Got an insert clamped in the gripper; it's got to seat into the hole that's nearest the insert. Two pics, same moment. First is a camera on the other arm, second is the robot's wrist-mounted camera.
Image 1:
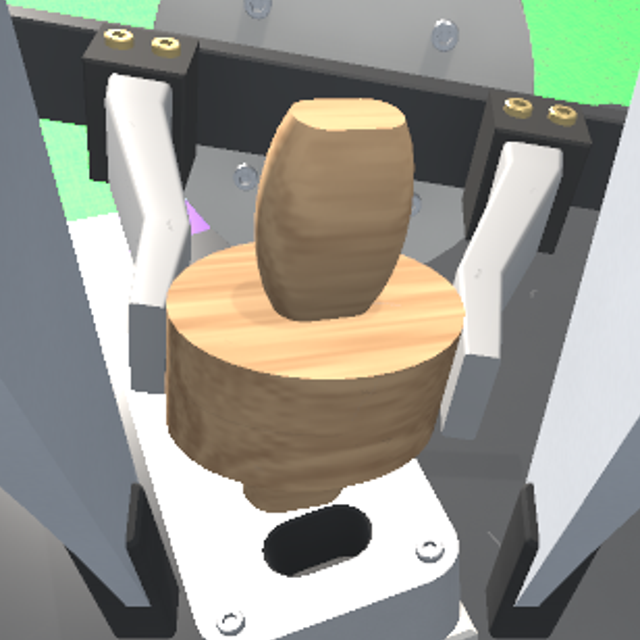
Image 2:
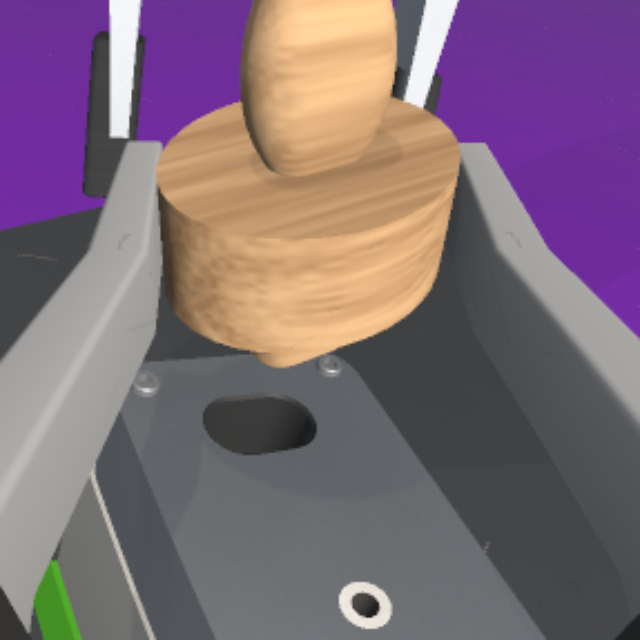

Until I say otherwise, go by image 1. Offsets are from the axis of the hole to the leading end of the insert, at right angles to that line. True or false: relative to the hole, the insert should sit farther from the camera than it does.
True
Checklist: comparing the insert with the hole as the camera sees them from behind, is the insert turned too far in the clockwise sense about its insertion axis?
No
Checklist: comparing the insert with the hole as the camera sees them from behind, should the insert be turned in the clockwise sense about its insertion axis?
Yes
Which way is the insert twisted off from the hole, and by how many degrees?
Counterclockwise, 3°
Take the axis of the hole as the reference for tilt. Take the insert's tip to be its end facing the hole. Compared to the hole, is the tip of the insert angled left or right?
Left.
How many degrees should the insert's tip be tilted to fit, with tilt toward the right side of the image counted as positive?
17°
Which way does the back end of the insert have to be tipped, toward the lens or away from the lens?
Toward the lens
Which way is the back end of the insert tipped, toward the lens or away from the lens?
Away from the lens
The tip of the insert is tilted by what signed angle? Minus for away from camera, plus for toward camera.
+4°
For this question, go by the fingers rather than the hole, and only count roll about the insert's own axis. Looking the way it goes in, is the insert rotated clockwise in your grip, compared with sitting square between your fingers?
No
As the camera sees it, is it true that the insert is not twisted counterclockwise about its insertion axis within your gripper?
No
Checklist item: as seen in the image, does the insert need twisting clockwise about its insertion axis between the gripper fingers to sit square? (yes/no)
Yes
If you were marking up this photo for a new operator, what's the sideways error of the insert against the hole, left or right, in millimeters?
Left, 1.9 mm
